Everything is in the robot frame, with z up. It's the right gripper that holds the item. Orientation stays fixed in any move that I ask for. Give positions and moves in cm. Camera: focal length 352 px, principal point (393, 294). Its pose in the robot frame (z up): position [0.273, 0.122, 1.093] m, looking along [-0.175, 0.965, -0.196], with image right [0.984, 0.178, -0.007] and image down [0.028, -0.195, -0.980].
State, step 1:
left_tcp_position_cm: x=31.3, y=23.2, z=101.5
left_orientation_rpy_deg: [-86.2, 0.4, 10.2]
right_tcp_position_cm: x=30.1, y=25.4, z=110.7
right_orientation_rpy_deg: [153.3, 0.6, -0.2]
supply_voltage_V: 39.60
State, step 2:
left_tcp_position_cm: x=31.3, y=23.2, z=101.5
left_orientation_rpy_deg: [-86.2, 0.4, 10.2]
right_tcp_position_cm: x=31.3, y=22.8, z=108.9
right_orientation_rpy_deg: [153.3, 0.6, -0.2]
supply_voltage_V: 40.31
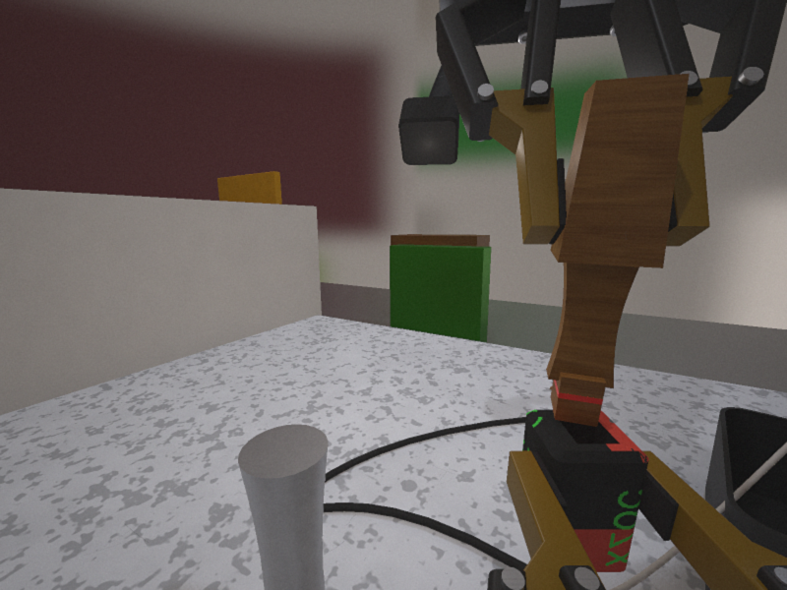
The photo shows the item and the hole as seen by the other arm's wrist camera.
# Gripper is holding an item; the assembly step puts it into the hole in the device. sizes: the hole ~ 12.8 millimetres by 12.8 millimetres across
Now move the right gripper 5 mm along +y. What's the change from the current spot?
x=0.0, y=0.5, z=0.0
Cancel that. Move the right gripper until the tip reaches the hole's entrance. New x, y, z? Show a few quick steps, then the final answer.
Now at x=31.3, y=22.8, z=108.9
Move by x=0.4, y=-0.5, z=-0.3
x: 31.3 + 0.4 = 31.7
y: 22.8 - 0.5 = 22.3
z: 108.9 - 0.3 = 108.6
=> x=31.7, y=22.3, z=108.6
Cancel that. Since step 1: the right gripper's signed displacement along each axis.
x=1.2, y=-2.6, z=-1.8
